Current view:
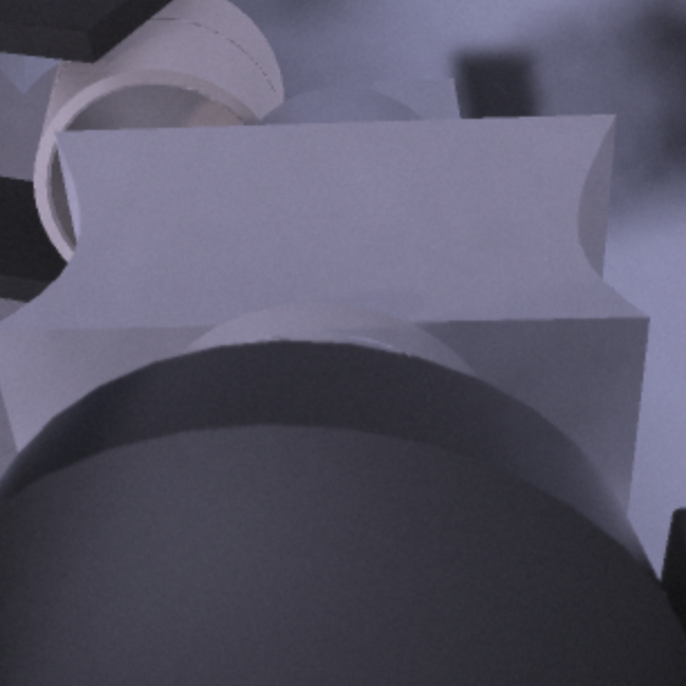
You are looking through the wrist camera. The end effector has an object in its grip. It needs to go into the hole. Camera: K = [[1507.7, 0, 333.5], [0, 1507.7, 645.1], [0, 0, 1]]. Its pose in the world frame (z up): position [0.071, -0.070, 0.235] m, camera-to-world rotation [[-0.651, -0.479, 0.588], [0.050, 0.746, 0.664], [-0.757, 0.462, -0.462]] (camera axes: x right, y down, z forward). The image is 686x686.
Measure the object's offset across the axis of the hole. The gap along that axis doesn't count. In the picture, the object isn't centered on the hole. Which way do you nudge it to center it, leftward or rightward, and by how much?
Leftward, 19 mm
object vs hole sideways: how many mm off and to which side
19 mm, right
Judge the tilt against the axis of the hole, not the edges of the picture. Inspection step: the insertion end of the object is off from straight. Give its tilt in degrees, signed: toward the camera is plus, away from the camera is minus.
4°
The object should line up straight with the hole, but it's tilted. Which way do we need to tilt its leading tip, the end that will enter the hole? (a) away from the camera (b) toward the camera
a
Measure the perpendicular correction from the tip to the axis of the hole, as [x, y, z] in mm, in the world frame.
[11.7, 0.4, 14.7]
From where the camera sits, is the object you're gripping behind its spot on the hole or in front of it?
In front
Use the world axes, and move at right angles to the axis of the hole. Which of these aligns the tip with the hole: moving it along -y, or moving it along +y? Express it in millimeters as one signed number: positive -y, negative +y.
0
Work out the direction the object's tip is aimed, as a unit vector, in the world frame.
[0.72, -0.09, -0.69]
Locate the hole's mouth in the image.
(161, 194)
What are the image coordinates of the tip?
(344, 184)
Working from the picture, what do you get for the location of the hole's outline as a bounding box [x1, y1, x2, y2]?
[50, 86, 270, 291]
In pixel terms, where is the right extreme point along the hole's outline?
(270, 196)
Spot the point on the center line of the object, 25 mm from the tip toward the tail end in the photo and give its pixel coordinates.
(332, 329)
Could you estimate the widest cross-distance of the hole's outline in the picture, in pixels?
222
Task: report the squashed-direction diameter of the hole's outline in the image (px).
201
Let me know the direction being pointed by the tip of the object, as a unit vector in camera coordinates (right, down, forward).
[0.05, -0.73, 0.68]
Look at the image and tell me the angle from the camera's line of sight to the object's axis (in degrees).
30
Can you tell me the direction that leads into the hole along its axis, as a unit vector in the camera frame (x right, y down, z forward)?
[-0.04, -0.68, 0.73]
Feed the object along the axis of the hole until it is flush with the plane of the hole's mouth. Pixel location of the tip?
(343, 178)
